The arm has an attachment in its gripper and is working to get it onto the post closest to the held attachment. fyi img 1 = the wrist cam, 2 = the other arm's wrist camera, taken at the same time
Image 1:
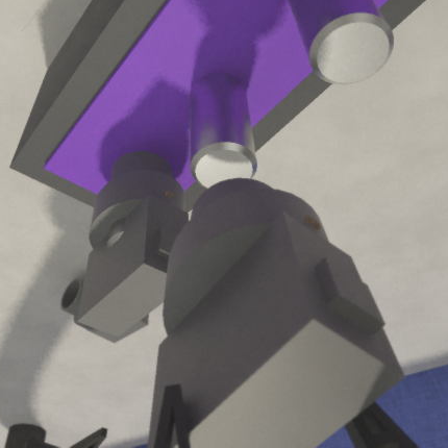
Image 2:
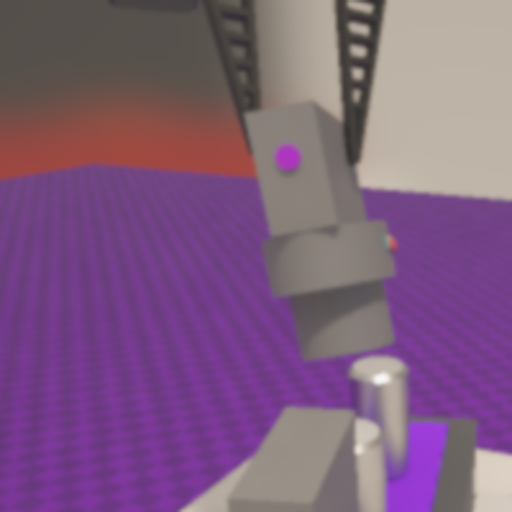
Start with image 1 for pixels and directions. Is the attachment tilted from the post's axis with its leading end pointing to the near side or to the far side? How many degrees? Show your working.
If it were straight, the attachment would be seen about 49° from end-on
It's seen about 31° from end-on
Its back end leans 49 - 31 = 18° to the near side, so its leading end points to the far side
Final answer: 18 degrees to the far side
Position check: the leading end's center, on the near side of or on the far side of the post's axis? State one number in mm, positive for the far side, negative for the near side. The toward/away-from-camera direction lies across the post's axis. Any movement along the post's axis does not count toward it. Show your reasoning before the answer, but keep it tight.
Image 1: leading end at (239, 221), post at (223, 171)
Image 2: leading end at (348, 350), post at (348, 431)
Let g be the gap along the axis, d the offset away from image 1's camera, and s the offset to the right in image 1
s ≈ 3.9 mm
In image 1 it looks 16.9 mm out along the axis: 0.69 g + 0.72 d - 0.01 s = 16.9
In image 2 it looks 28.2 mm out along the axis: 0.89 g - 0.38 d + 0.23 s = 28.2
Solving: g = 28.9 mm, d = -4.2 mm
Final answer: -4.2
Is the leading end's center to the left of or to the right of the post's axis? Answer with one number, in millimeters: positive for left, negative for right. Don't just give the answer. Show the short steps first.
Leading end at (239, 221), post at (223, 171)
Gap along the axis ≈ 28.8 mm
Pushed straight on, it lands at (233, 162)
Its miss has a component of 10.3 px right
Scale that way ≈ 2.67 px/mm
Offset = 10.3 / 2.67 = 3.9 mm
Final answer: -3.9
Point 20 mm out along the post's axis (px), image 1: (227, 210)
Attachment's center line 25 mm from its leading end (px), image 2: (333, 278)
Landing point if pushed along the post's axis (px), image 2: (352, 424)
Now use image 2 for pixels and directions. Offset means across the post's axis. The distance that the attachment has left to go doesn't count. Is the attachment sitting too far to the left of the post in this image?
No
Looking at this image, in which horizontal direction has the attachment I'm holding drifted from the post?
To the right.
